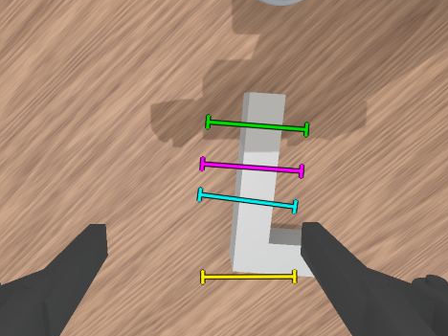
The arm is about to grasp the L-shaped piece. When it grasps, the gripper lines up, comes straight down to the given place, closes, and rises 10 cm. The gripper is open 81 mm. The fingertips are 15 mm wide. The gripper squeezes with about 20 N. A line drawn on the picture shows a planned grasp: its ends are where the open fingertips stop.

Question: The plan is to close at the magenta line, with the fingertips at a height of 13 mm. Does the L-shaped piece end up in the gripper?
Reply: Yes.
